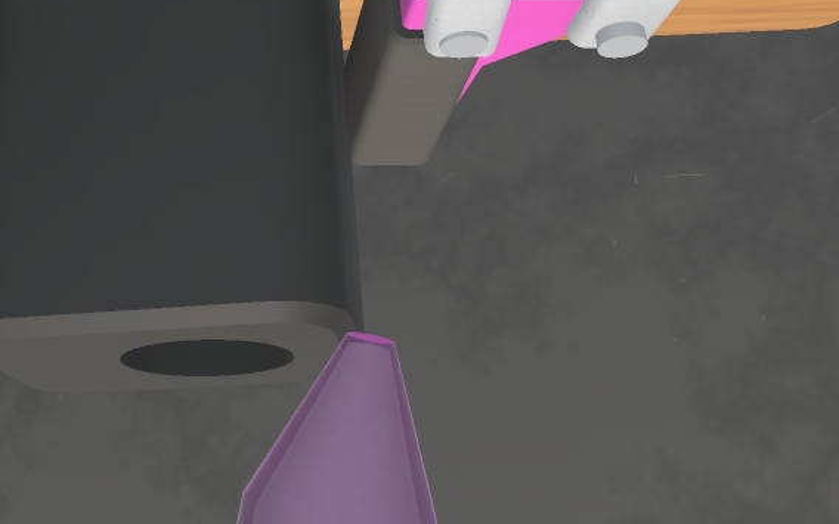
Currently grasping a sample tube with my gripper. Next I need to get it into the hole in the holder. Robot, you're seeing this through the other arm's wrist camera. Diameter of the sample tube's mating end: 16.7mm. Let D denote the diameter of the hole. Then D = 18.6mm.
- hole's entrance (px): [206, 359]
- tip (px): [370, 338]
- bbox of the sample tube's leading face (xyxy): [347, 332, 394, 344]
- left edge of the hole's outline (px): [120, 361]
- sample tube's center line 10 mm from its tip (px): [350, 454]
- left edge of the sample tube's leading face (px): [347, 333]
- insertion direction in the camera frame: [-0.01, -0.91, 0.42]
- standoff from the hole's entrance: 3.1 mm
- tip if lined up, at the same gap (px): [207, 388]
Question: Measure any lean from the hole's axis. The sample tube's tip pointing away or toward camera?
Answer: toward
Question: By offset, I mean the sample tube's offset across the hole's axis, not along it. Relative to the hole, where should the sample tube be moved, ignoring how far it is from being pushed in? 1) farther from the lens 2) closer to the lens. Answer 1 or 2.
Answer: 1
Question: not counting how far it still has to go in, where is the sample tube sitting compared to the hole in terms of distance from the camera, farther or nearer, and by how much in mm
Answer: nearer, 21.7 mm
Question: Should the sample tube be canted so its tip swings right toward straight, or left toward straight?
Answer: Left
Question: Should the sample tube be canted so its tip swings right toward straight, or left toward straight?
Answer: Left
